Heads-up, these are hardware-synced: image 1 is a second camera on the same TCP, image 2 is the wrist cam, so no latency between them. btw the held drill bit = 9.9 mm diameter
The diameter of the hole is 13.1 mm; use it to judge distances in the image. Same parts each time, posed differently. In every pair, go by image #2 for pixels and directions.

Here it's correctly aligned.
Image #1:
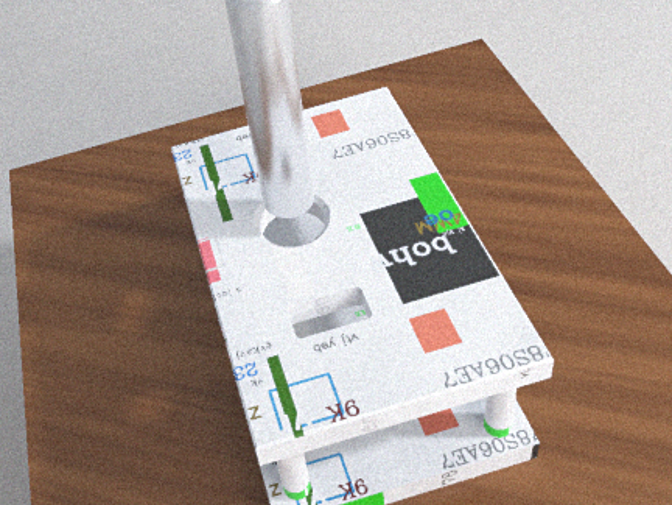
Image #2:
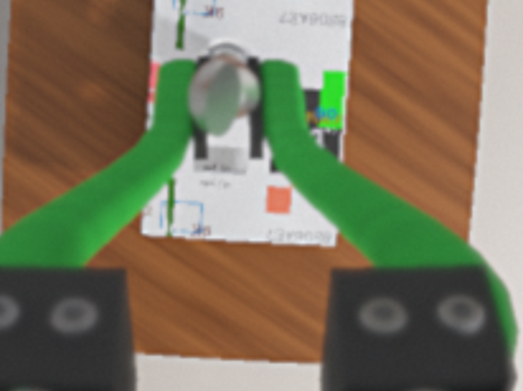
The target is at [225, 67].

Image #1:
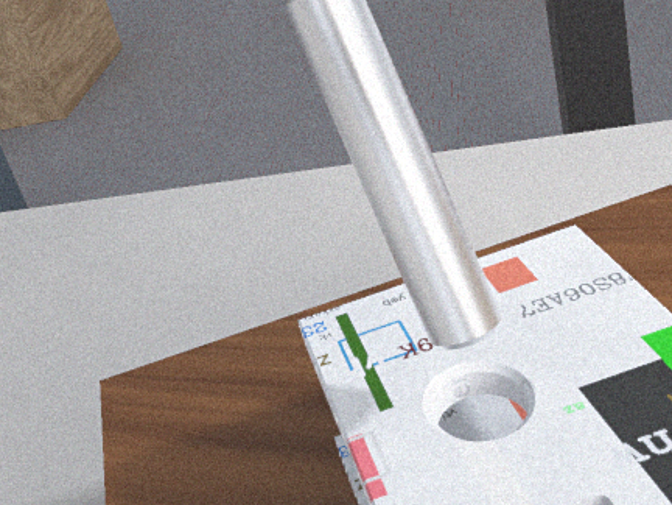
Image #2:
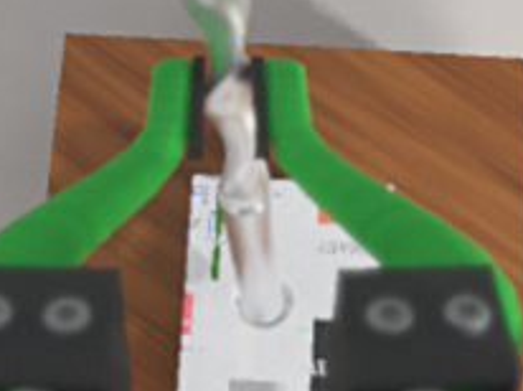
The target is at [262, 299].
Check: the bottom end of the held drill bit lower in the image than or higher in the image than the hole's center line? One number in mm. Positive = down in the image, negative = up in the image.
1.8
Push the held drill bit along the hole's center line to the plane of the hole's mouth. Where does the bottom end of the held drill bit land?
[262, 306]

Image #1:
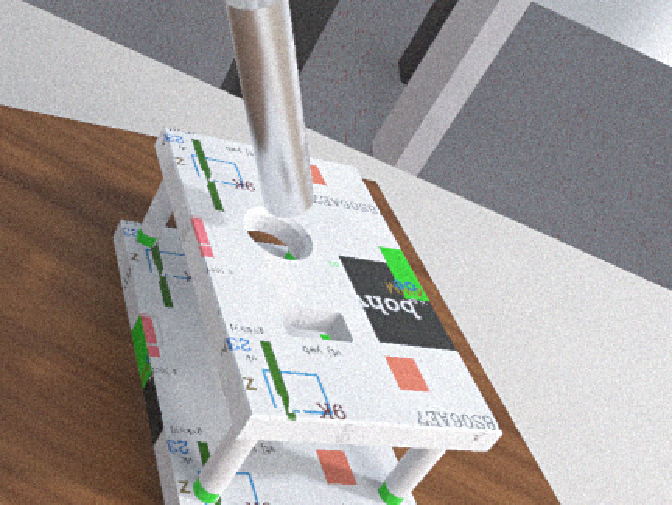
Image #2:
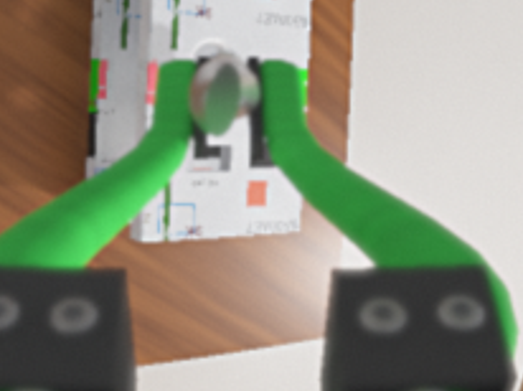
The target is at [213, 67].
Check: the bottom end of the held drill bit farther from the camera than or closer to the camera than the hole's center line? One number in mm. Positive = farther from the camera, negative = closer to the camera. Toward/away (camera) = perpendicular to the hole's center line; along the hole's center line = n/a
-1.6
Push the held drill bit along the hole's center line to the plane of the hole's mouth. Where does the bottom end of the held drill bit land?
[208, 67]

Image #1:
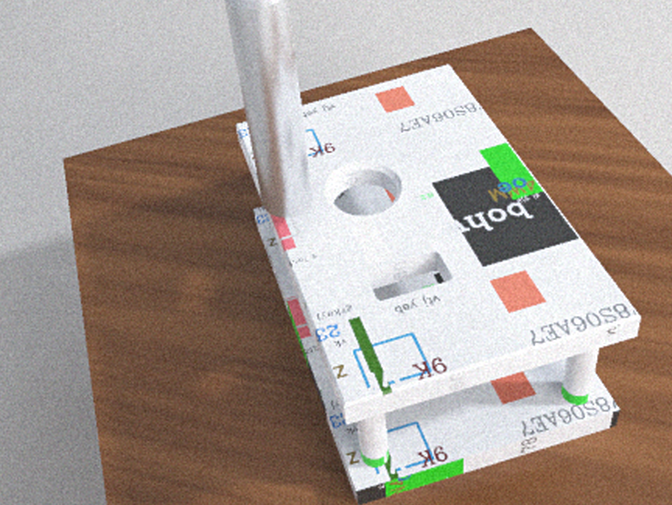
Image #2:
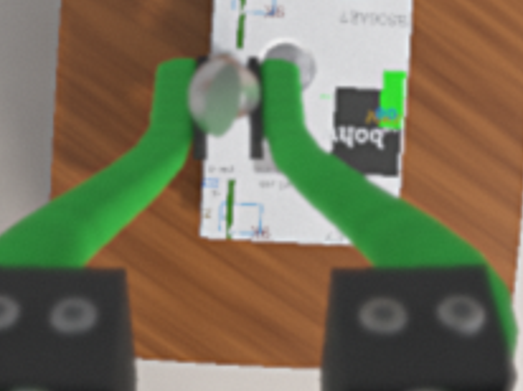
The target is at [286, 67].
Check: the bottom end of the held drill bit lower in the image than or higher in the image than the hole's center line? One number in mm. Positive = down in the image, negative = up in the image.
0.0
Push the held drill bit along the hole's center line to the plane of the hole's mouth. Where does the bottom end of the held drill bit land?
[225, 67]

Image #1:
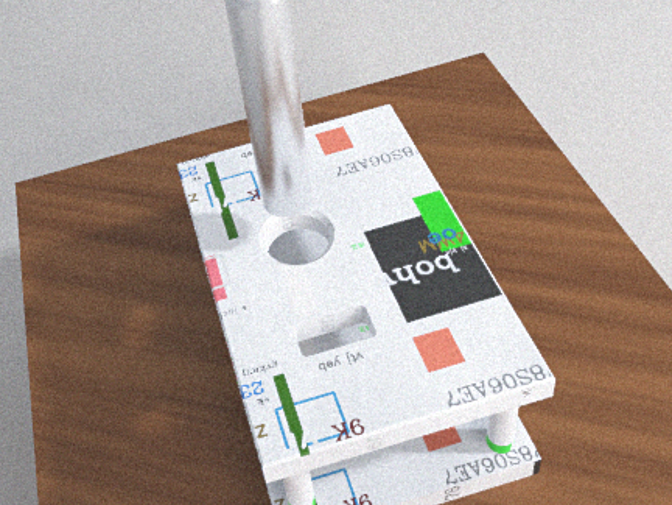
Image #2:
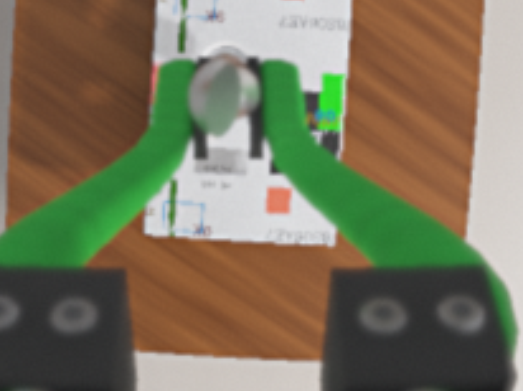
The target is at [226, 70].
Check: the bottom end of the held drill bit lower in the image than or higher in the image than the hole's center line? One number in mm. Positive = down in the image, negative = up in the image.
-1.1
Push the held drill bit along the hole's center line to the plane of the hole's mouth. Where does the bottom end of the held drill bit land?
[225, 66]

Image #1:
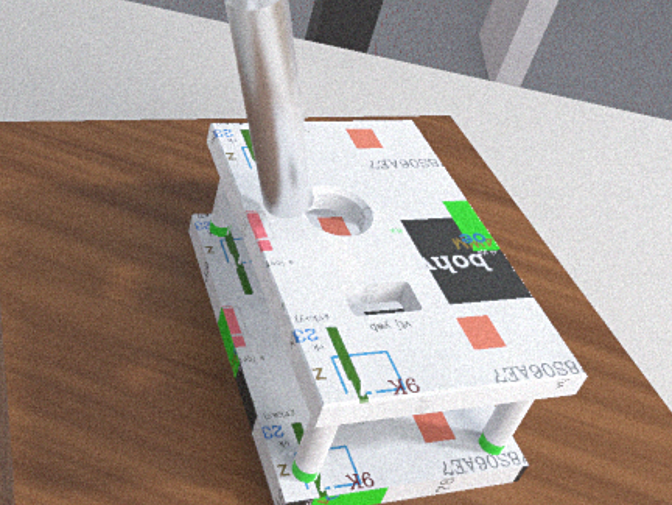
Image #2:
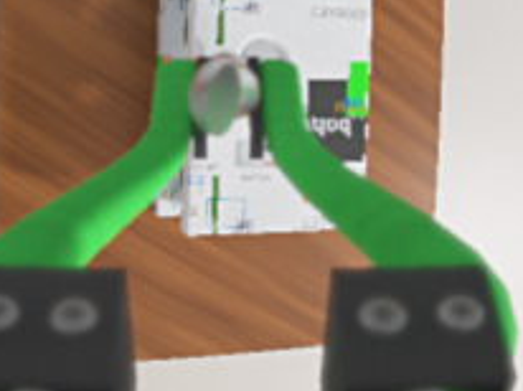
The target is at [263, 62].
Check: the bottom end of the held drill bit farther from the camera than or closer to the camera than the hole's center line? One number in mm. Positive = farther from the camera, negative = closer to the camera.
-11.8
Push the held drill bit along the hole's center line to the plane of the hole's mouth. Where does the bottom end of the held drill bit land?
[220, 67]
